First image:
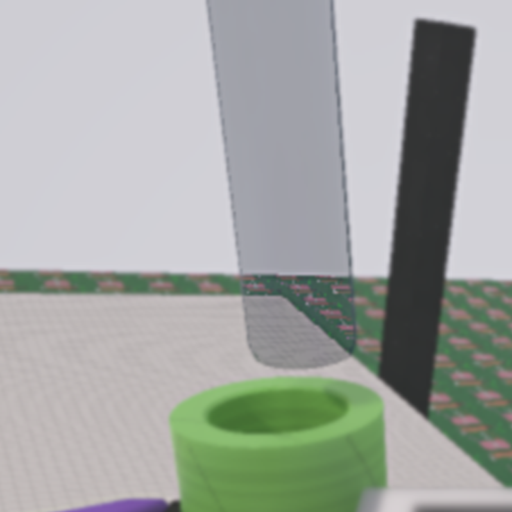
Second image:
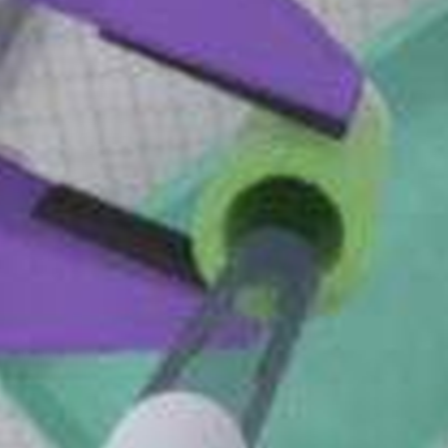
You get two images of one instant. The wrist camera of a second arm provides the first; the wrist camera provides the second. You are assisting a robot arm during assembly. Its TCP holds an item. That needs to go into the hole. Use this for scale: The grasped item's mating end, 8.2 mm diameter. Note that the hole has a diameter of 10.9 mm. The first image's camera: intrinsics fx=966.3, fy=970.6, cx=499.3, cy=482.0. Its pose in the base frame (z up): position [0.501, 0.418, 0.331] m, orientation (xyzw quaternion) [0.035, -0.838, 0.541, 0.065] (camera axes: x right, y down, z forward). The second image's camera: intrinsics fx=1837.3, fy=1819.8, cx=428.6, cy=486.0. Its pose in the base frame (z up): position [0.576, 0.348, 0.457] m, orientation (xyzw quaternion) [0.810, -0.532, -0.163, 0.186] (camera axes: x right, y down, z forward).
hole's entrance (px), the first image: (278, 408)
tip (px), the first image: (304, 353)
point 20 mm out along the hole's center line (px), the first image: (251, 136)
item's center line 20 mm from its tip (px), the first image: (277, 69)
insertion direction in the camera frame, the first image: [0.00, 0.91, 0.41]
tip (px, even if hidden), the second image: (274, 272)
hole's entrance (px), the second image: (283, 235)
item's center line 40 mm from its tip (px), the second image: (205, 406)
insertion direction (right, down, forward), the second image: [0.00, -0.35, 0.94]
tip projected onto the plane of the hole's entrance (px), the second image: (278, 260)
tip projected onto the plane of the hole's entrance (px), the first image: (308, 406)
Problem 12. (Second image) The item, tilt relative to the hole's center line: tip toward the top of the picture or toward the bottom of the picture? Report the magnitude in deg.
down, 1 degree
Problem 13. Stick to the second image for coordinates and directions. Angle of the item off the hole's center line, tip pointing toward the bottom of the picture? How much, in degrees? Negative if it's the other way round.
1
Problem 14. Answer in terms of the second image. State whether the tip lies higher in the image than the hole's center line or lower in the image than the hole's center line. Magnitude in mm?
lower, 2.3 mm
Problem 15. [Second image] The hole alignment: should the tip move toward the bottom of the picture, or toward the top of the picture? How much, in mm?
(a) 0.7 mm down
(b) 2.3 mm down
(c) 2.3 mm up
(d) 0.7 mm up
c
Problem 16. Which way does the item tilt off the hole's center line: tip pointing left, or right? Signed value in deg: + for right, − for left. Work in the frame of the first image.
1
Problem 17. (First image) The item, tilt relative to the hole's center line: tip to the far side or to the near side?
far side
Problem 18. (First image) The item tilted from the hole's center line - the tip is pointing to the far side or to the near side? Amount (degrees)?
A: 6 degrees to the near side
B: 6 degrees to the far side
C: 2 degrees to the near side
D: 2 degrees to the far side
D
